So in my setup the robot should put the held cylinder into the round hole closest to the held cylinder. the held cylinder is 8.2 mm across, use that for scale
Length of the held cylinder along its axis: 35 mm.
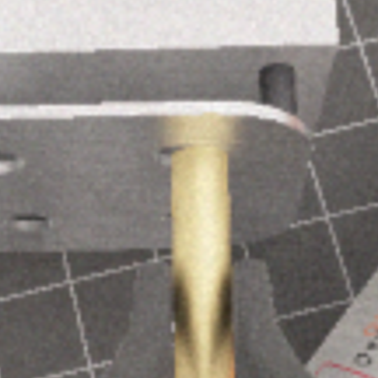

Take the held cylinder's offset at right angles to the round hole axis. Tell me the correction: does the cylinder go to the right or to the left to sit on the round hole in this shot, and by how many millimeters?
To the left, 2.4 millimeters
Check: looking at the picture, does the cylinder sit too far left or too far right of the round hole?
Too far right
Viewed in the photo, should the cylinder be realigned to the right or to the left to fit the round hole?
Left
